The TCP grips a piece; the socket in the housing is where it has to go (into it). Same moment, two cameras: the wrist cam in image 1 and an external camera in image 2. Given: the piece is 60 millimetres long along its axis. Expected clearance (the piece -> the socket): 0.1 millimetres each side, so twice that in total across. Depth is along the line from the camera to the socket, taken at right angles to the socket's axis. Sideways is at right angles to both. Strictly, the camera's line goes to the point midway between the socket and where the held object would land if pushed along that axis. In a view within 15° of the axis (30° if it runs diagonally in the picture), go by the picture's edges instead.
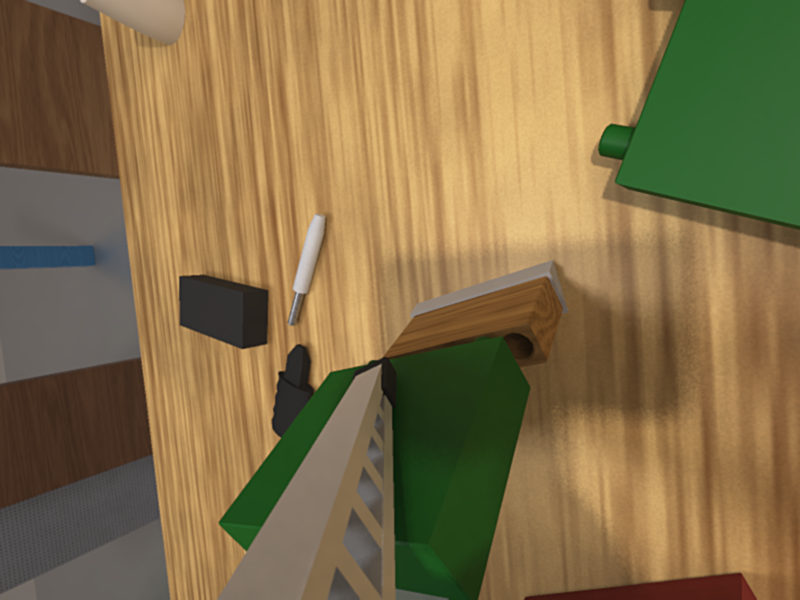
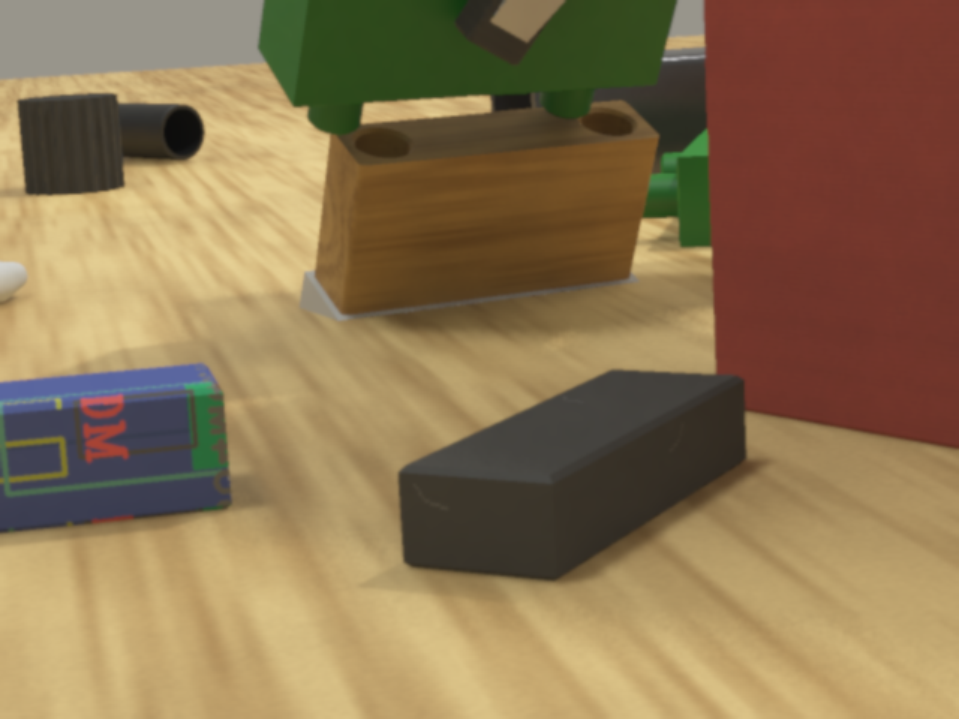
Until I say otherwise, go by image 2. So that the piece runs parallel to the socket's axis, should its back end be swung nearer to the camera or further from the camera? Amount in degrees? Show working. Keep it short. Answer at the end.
Leading end at (451, 114)
10 mm back along its center line: (462, 58)
If it were straight, that would be at (460, 56)
The difference has a component of 1.8 px nearer to the camera
At about 2.83 px/mm, that's 1.8 / 2.83 = 0.6 mm
Its back end leans asin(0.6 / 10) = 3° that way, so its leading end points further from the camera
=> Further, 3°
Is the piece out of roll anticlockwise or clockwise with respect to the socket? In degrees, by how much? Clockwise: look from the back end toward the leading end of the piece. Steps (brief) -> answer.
Across its leading end, its midline runs from (308, 124) to (586, 105)
Matched to the socket, that would run from (310, 126) to (584, 103)
So it's rolled about 2° clockwise
=> Clockwise, 2°
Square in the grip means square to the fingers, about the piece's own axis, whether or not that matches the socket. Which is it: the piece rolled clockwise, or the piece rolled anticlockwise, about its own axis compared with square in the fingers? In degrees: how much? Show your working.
Across its leading end, its midline runs from (308, 124) to (586, 105)
Square in the fingers, that would run from (308, 124) to (586, 105)
So it's rolled about 0°
=> 0°
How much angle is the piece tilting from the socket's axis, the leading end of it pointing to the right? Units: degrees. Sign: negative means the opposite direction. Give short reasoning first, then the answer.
Leading end at (451, 114)
10 mm back along its center line: (462, 58)
If it were straight, that would be at (460, 56)
The difference has a component of 2.7 px to the right
At about 6.58 px/mm, that's 2.7 / 6.58 = 0.4 mm
Its back end leans asin(0.4 / 10) = 2° that way, so its leading end points to the left
=> -2
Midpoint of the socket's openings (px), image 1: (455, 360)
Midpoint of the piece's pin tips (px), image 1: (429, 358)
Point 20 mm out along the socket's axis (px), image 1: (429, 406)
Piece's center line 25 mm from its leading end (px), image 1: (395, 422)
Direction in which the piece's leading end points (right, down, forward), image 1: [0.39, -0.56, 0.73]
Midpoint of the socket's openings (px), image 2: (498, 131)
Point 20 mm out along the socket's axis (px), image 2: (516, 14)
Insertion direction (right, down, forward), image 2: [-0.14, 0.83, 0.54]
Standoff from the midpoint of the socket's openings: 1.8 mm
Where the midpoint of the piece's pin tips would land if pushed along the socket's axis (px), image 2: (450, 124)
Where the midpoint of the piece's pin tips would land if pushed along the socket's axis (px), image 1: (431, 355)
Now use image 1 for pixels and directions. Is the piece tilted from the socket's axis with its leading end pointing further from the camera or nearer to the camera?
Nearer
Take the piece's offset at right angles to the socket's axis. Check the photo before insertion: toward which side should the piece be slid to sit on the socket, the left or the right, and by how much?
The right, 6.8 mm
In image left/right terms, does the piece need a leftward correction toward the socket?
No
